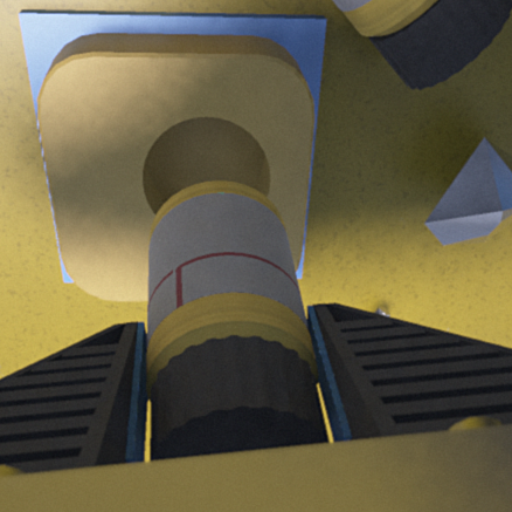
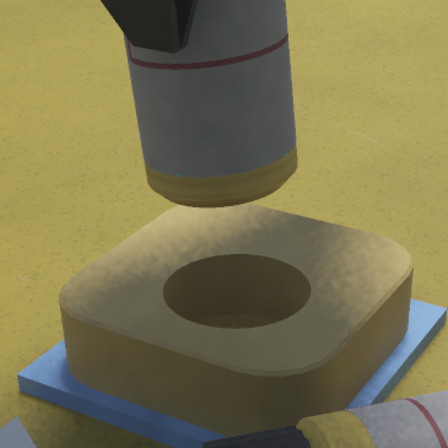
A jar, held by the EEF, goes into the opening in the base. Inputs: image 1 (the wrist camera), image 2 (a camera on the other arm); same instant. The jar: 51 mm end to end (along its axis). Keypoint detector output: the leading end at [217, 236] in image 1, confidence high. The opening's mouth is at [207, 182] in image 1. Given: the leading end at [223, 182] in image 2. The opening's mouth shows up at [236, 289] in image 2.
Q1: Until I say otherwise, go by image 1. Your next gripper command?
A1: Swing the jar's tail end 6° to the near side, pivoting on its leading end. Move the jar 1 mm left and 1 mm to the near side. Then push it straight in.
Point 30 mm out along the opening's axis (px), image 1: [213, 258]
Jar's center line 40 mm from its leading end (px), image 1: [234, 403]
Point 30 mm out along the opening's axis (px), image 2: [233, 121]
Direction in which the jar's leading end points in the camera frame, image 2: [0.11, 0.84, 0.53]
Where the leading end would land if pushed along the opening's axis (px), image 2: [226, 290]
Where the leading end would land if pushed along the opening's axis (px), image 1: [212, 188]

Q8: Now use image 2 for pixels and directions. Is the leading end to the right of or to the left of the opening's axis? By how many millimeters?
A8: Left, 2 mm

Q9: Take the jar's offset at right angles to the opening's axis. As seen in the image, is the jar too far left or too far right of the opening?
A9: Too far left
